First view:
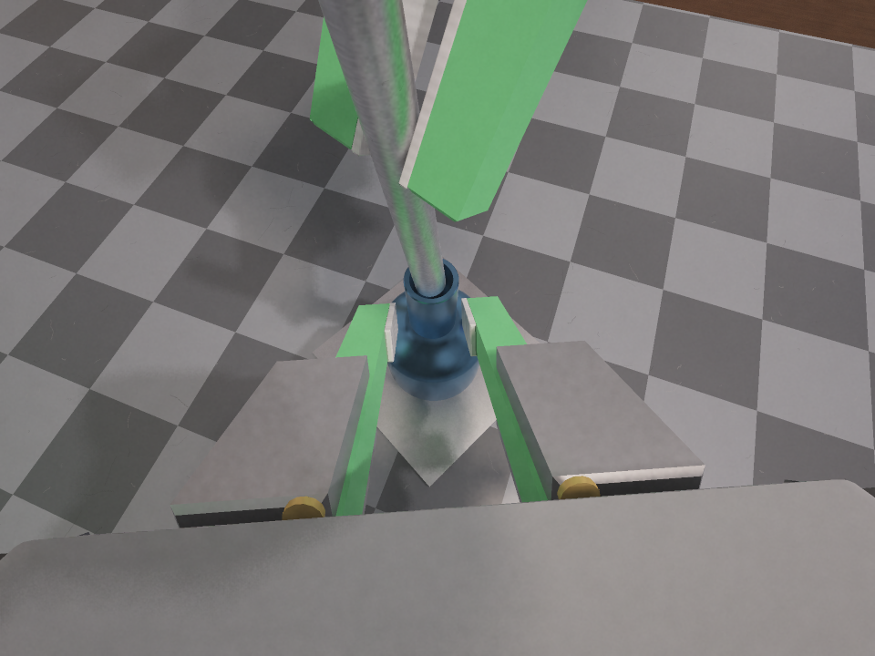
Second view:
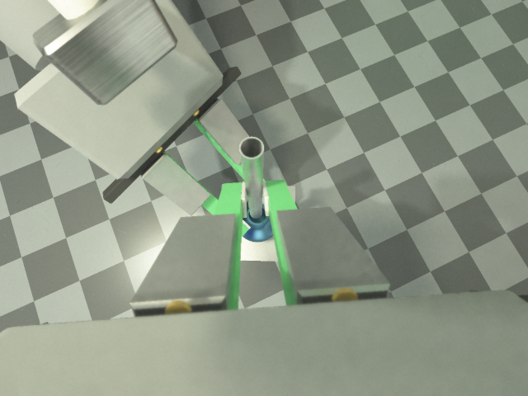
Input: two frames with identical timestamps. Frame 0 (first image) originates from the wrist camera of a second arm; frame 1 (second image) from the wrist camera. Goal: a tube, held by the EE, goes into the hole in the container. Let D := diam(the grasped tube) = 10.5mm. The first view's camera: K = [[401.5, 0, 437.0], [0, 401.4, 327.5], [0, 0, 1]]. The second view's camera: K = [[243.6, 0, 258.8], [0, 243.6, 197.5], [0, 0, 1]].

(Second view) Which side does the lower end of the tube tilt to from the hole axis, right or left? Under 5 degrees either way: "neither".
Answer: neither
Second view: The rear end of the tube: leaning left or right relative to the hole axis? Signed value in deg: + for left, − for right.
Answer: 1
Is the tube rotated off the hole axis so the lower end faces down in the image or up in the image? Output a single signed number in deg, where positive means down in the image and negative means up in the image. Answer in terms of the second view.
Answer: 7
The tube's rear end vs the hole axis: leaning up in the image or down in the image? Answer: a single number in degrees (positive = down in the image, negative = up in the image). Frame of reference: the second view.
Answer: -7
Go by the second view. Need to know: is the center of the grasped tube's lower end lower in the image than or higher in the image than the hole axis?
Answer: higher
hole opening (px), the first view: [431, 279]
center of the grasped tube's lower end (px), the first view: [430, 282]
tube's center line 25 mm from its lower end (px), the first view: [421, 244]
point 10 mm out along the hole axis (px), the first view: [430, 263]
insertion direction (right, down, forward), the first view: [0.00, 0.40, 0.92]
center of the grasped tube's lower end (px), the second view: [255, 212]
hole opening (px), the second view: [257, 214]
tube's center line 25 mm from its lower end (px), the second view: [255, 204]
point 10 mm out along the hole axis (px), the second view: [257, 213]
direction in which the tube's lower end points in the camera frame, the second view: [0.00, 0.30, 0.96]
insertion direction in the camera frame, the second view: [-0.01, 0.18, 0.98]
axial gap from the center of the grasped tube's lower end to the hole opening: 1.4 mm
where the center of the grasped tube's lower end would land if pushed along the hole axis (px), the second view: [255, 212]
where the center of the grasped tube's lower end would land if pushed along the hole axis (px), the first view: [430, 284]
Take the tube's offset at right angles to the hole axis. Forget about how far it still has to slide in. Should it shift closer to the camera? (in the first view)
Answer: No
